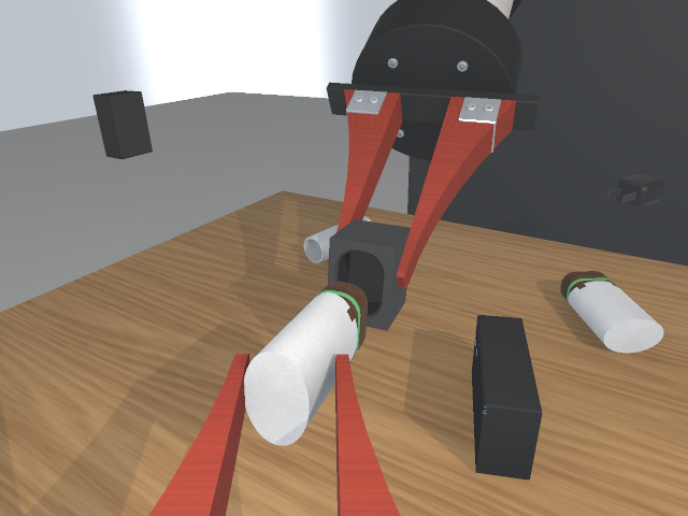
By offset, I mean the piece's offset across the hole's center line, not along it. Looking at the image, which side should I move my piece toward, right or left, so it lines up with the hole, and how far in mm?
Left, 3.6 mm
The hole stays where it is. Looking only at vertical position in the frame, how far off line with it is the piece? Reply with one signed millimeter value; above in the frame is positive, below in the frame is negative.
-0.8 mm
